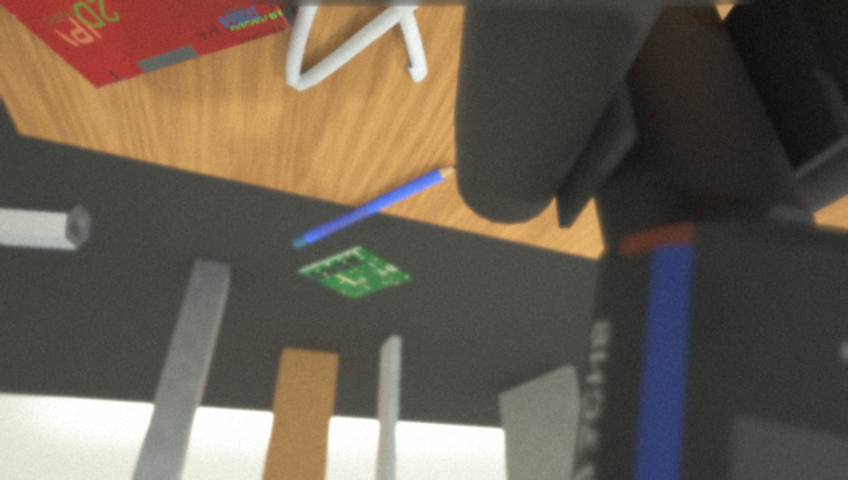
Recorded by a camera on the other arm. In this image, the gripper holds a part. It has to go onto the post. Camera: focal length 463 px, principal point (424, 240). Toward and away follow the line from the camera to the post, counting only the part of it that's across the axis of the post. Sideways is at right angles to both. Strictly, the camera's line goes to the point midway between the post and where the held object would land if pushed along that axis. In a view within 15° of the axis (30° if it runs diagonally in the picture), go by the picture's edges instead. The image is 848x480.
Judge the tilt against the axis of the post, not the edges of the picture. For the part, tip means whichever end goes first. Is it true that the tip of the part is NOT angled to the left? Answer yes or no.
yes

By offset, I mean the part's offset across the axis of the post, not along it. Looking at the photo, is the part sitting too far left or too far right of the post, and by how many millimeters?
Too far right, 2 mm

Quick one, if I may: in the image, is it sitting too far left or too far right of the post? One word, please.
right

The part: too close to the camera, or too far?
Too close

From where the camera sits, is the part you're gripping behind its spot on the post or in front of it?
In front
